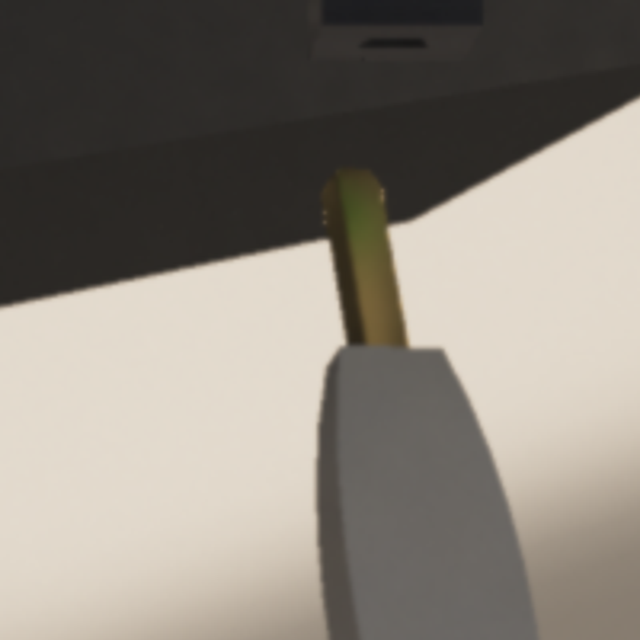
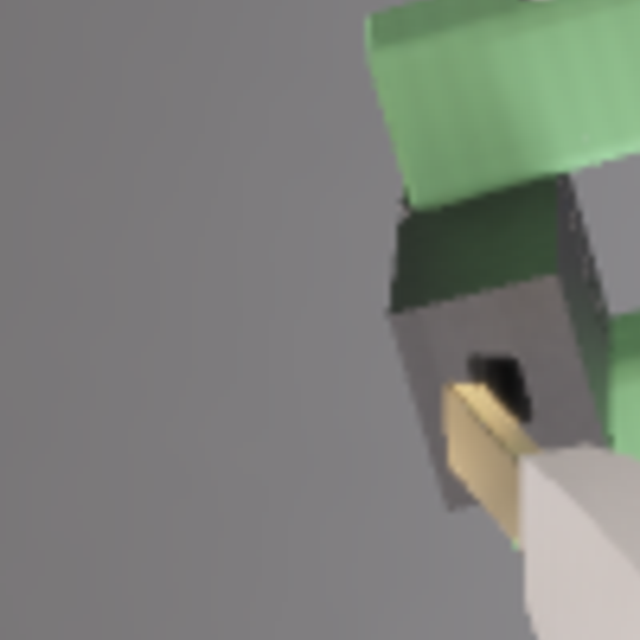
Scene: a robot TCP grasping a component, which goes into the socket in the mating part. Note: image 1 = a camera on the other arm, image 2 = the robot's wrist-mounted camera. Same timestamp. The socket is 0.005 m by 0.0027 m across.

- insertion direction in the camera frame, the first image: [0.00, -0.97, 0.24]
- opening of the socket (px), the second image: [501, 393]
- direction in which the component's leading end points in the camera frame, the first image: [-0.08, -0.84, 0.54]
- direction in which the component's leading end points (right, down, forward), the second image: [-0.35, -0.36, 0.87]
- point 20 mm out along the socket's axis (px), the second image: [494, 551]
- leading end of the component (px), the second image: [459, 411]
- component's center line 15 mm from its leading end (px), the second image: [559, 527]
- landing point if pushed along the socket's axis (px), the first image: [348, 47]
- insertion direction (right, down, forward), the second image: [-0.02, -0.38, 0.93]
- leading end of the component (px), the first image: [351, 174]
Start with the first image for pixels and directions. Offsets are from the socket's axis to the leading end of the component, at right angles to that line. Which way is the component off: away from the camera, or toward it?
away
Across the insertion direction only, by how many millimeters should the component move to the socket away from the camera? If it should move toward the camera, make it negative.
-0.7 mm
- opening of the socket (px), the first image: [394, 43]
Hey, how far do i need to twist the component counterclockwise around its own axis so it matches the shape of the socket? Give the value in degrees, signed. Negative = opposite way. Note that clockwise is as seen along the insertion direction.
13
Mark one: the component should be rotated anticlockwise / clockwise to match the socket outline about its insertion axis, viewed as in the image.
anticlockwise
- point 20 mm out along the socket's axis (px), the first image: [403, 320]
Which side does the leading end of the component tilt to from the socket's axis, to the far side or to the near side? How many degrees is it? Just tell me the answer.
18° to the far side
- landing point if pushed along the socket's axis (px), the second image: [464, 343]
